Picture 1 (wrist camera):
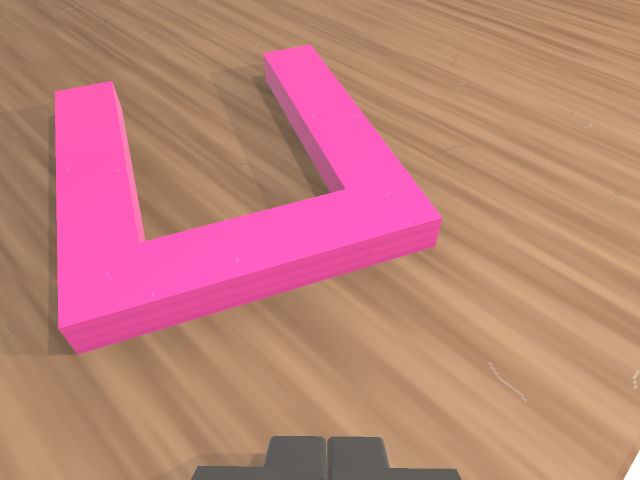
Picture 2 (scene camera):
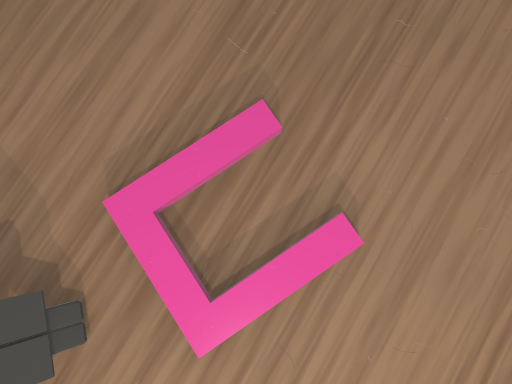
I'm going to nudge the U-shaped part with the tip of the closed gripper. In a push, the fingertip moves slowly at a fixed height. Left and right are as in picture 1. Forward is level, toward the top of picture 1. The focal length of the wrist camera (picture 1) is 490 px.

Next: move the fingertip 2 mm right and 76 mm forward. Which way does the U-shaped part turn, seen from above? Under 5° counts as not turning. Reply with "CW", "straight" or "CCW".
CCW
